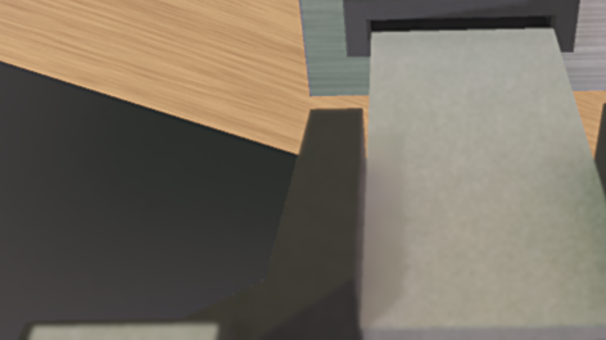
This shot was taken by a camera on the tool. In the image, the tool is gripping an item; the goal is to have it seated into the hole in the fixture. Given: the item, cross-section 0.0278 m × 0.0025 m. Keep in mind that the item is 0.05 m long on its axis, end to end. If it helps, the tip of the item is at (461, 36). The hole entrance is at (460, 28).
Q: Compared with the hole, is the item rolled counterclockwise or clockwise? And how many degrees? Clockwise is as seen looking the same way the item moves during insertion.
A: 0°
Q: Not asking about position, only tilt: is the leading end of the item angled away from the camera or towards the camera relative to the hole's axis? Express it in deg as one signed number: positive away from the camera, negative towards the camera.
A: 0
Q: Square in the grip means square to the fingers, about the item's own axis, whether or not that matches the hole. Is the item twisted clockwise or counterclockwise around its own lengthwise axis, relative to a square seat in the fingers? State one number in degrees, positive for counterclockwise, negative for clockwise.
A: 0
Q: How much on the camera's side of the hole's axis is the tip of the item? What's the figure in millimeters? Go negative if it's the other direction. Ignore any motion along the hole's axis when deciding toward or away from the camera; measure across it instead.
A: 0
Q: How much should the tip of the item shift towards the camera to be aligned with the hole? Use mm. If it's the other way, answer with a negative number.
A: 0
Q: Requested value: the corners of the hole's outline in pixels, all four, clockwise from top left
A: (370, 22), (552, 18), (550, 33), (371, 37)
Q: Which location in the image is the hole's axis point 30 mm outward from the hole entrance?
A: (479, 169)
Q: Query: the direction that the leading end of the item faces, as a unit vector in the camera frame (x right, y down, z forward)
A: [0.01, -0.55, 0.84]
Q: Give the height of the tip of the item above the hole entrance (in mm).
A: 2
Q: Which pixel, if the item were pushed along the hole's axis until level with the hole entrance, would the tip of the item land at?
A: (460, 28)
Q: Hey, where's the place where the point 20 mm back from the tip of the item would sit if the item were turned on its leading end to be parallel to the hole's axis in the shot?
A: (473, 126)
